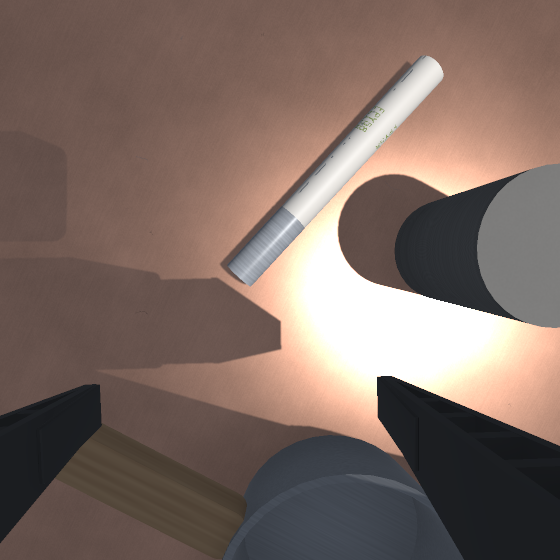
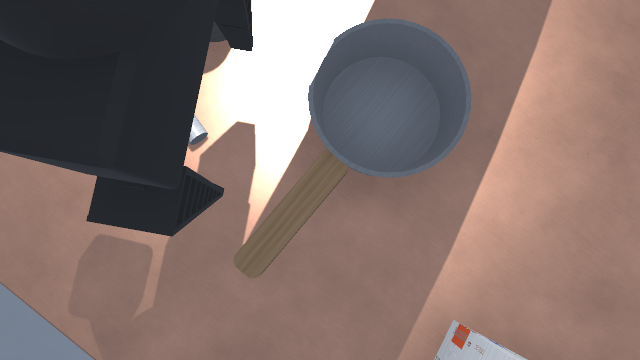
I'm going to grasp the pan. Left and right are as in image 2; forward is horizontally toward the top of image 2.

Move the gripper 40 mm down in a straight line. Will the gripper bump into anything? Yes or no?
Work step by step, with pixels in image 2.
Path of the gripper's tip: (227, 117) to (238, 130)
Height above the table: 84 mm to 44 mm
Nothing is in the way.
Answer: No
